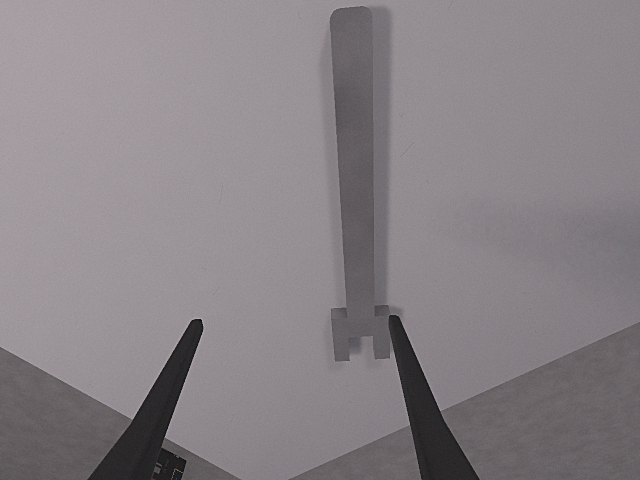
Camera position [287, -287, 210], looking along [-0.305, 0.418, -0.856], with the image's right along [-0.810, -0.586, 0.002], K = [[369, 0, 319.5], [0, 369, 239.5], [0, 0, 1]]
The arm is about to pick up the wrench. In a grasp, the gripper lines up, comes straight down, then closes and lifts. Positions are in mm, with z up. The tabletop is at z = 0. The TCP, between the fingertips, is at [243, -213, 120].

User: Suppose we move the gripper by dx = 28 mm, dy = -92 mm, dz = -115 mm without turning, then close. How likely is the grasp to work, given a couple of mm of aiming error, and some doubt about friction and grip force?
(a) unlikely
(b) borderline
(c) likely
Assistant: a

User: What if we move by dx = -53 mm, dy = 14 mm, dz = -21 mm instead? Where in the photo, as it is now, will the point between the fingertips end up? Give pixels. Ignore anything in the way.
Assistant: [381, 358]

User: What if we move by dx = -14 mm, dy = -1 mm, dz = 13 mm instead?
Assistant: [333, 369]

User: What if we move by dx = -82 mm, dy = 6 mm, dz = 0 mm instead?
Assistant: [456, 419]

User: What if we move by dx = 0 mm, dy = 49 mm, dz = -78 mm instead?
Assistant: [254, 275]

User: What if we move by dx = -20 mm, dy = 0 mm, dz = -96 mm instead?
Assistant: [334, 217]

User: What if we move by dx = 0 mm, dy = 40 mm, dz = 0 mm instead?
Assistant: [235, 387]

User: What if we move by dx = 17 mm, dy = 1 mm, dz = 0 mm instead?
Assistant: [248, 301]

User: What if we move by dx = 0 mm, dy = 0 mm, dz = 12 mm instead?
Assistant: [293, 351]
